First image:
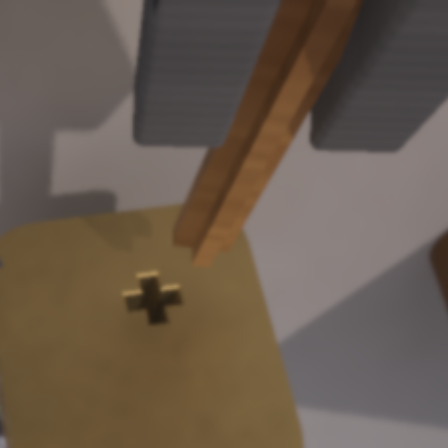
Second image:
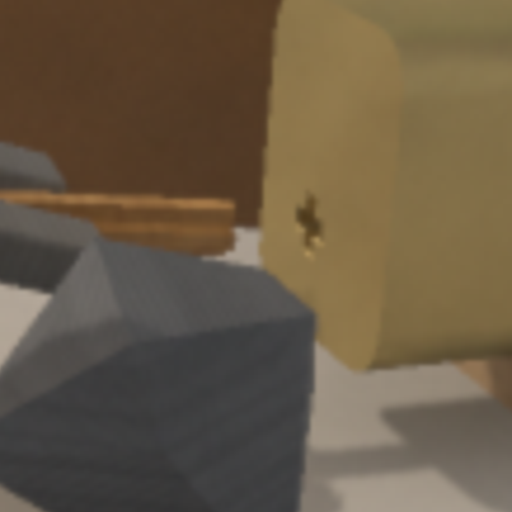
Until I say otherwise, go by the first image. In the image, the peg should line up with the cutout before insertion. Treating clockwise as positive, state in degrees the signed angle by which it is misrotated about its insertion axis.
+12°

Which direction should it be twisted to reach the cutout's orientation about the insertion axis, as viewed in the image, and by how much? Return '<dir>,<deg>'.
counterclockwise,12

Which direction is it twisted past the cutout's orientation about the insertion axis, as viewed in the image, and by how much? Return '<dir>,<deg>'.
clockwise,12

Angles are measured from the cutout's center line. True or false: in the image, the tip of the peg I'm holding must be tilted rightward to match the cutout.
True

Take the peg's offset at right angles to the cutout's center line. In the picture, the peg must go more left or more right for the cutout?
More left

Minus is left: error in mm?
3.9 mm

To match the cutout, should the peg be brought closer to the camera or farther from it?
Closer

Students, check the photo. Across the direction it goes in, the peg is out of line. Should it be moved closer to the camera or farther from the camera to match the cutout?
Closer
